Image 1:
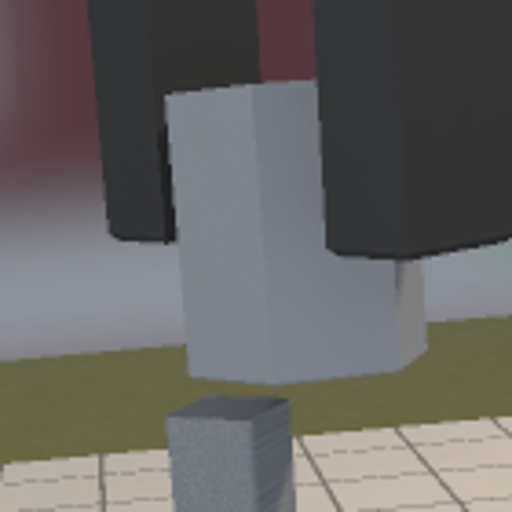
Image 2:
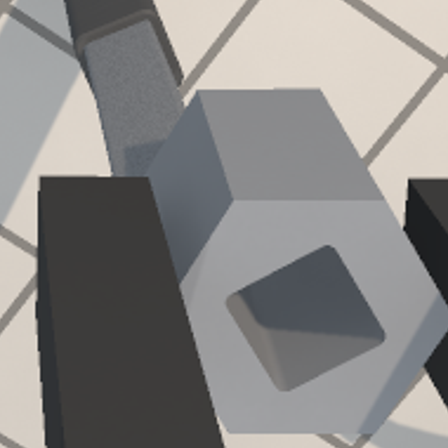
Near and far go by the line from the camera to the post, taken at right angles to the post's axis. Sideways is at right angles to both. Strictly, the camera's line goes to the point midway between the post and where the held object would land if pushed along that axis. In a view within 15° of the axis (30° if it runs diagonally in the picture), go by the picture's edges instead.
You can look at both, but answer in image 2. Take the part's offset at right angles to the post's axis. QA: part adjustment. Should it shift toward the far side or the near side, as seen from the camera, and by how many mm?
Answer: Far side, 2 mm
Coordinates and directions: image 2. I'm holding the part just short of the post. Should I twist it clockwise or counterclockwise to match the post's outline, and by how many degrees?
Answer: Clockwise, 8 degrees.
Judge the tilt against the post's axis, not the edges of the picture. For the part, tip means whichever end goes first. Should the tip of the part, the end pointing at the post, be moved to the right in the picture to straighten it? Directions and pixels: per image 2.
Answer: No
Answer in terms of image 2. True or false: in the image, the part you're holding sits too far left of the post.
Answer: False
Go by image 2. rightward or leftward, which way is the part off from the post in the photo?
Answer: rightward
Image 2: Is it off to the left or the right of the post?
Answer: right
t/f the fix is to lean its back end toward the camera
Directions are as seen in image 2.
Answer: false
